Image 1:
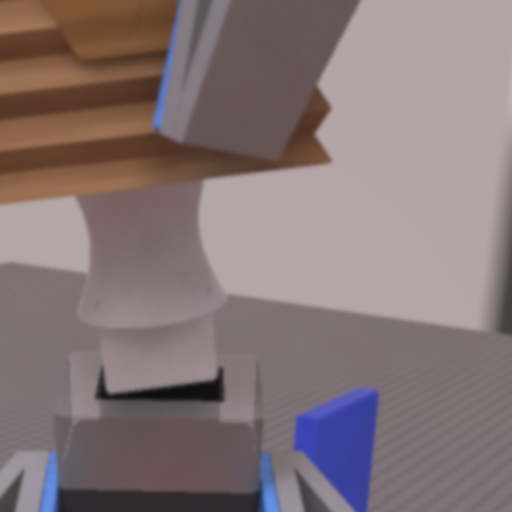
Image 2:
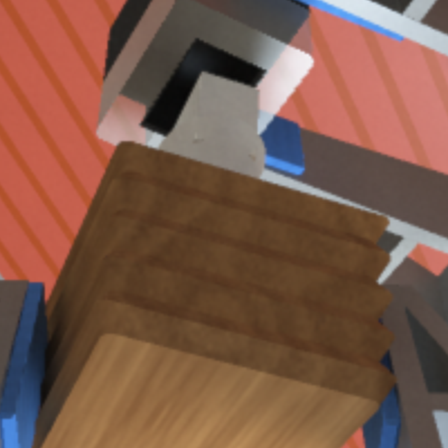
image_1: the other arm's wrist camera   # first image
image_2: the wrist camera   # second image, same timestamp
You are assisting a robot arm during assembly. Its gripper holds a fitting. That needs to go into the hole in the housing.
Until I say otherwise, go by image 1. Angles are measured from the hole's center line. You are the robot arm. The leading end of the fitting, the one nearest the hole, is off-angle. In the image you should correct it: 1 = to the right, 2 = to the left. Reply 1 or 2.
2

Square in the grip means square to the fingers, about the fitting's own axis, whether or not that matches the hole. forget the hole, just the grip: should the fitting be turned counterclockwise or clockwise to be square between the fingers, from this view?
counterclockwise

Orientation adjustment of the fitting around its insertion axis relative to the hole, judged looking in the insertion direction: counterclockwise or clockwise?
clockwise

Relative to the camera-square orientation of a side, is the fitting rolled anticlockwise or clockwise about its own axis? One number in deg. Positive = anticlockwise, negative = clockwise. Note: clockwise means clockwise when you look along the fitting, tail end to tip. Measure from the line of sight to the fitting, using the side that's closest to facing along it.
3
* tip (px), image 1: [159, 373]
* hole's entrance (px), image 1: [160, 382]
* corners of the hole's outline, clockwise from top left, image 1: [105, 366], [219, 368], [220, 399], [98, 397]
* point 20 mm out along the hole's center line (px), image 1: [161, 230]
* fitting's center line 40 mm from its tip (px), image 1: [122, 32]
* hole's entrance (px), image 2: [201, 98]
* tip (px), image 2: [211, 114]
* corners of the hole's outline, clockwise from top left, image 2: [197, 42], [261, 71], [204, 150], [144, 124]
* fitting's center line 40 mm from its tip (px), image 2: [192, 366]
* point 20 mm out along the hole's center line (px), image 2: [197, 202]
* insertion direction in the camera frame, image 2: [0.04, -0.74, 0.67]
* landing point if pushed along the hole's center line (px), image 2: [212, 104]
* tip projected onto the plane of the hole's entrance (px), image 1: [159, 388]
